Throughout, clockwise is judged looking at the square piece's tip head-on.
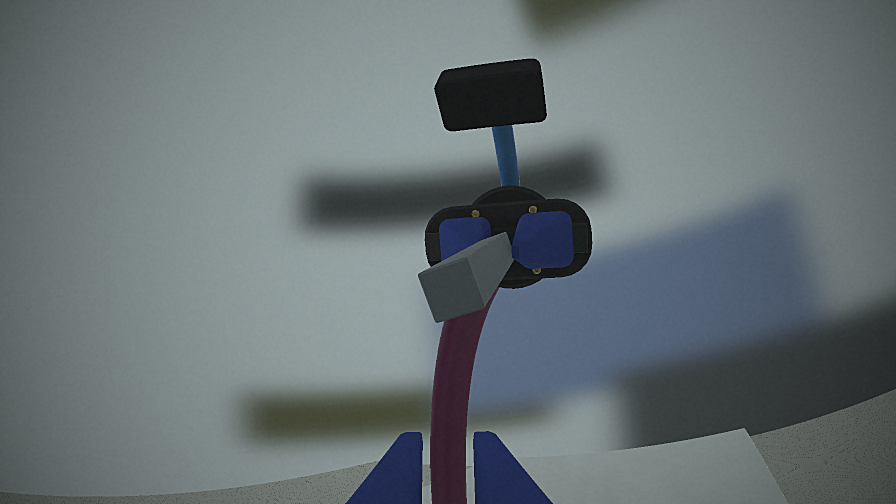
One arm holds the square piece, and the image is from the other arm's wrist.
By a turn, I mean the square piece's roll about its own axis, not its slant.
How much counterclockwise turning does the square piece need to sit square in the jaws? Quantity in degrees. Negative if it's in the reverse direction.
-16

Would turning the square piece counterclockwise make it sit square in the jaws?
No
